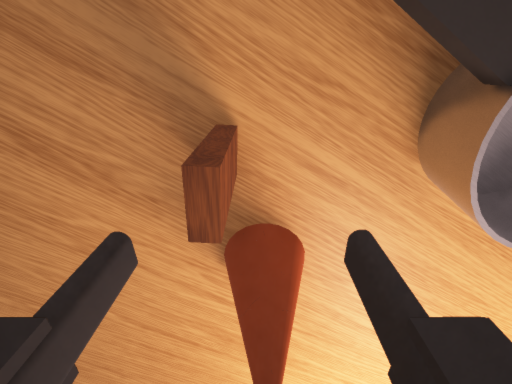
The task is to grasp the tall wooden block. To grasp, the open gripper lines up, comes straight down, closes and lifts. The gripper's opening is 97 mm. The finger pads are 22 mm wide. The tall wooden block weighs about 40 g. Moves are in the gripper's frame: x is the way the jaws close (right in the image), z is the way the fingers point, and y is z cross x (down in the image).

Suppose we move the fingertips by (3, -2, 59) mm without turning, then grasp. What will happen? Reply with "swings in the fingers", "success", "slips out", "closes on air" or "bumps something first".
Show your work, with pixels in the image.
Open fingertips: (178, 190) and (321, 188)
Their height above the table: 47 mm
Way in: clear.
The fingers overlap it by 48 mm from their tips.
Width at the pads: 27 mm
Once gripped, the pads press on it head-on.
Weight: about 40 g
Center of mass: (218, 171), 14 mm horizontally from the middle of where it's gripped
The pads can hold that.
Answer: success
